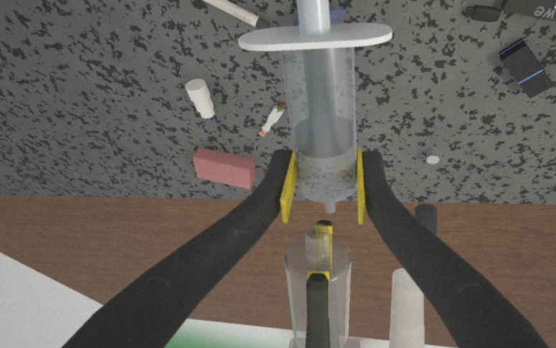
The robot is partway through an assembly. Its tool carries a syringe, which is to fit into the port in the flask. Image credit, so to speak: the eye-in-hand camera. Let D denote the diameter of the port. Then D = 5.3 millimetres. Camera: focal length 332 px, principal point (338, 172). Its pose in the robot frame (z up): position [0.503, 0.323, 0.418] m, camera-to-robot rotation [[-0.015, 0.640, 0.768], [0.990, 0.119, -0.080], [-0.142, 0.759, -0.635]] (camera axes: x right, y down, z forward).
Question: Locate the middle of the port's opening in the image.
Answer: (317, 230)

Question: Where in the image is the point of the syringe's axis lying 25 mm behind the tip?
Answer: (325, 153)

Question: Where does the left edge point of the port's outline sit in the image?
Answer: (310, 231)

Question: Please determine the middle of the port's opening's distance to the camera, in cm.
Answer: 14.1 cm

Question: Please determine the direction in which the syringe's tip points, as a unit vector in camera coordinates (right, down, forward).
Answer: [0.05, 0.83, 0.56]

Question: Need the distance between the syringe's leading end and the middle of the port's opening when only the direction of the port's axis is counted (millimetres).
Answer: 15.7

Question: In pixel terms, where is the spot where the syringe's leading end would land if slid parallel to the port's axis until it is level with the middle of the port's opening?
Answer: (330, 240)

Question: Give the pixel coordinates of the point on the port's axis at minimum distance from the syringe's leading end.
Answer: (315, 201)

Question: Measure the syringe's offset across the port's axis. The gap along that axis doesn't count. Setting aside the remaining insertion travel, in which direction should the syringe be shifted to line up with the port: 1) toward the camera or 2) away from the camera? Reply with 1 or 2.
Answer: 2

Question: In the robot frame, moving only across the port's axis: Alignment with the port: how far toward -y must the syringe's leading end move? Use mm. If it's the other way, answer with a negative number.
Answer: +6.4

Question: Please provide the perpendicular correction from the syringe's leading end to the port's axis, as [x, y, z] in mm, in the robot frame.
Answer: [1.5, -6.4, -4.2]

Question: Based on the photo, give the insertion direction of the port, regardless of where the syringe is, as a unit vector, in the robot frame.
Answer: [0.96, 0.05, 0.28]

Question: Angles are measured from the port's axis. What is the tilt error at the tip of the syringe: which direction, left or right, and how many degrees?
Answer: Right, 3°

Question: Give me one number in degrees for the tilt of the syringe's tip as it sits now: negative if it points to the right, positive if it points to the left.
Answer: -3°

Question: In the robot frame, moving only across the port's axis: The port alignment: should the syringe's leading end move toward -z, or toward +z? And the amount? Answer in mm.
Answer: 4.2 mm -z
